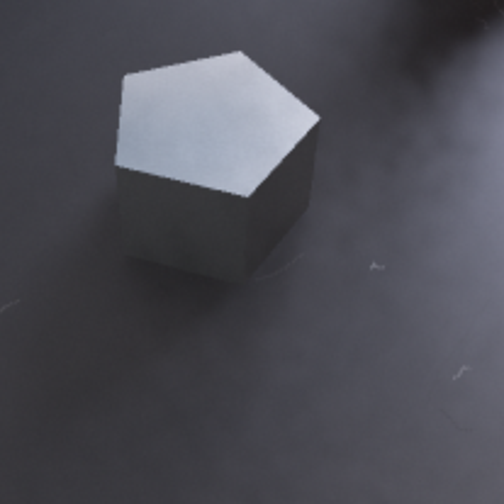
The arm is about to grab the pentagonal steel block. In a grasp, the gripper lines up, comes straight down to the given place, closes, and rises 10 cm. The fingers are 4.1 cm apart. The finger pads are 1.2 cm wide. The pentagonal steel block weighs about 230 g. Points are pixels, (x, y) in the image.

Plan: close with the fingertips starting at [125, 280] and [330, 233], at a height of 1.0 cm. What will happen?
It slips out as the fingers close.
